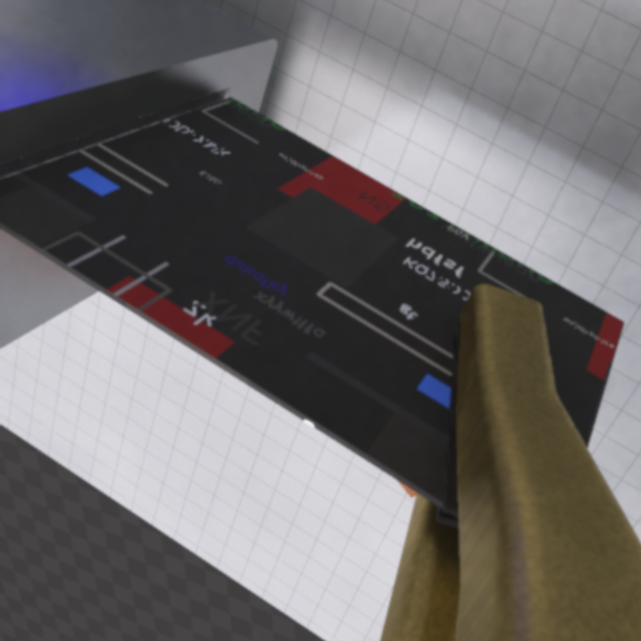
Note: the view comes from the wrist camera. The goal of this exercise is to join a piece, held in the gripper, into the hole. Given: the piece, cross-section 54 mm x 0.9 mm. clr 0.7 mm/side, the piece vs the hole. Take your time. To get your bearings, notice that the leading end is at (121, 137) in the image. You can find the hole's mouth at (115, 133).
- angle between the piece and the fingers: 70°
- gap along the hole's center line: 1.1 mm
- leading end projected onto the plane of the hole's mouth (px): (116, 134)
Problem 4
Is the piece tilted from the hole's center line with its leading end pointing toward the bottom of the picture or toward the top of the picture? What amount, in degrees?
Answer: 0°
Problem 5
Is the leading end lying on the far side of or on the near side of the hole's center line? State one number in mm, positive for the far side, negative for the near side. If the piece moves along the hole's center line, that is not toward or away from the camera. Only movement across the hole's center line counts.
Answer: 0.3
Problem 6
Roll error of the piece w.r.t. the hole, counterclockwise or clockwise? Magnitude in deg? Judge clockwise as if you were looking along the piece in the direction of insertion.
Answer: 0°
